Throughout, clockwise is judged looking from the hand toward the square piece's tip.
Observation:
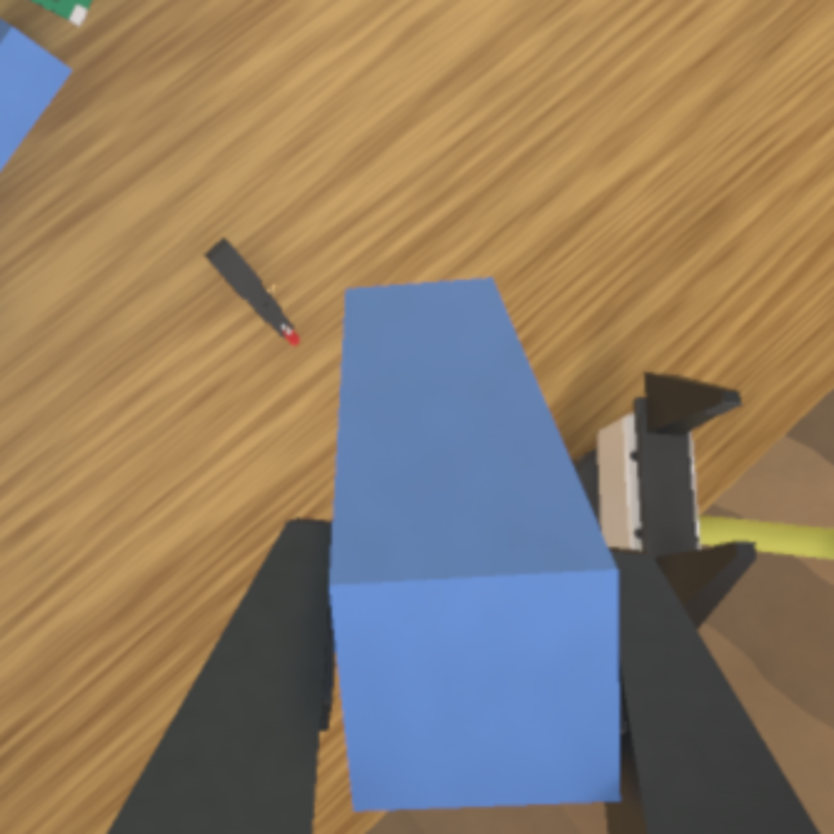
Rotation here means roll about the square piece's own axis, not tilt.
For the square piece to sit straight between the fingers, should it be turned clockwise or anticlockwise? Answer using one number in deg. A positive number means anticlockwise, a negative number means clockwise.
-10
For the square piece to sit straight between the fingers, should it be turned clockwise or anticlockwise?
Clockwise
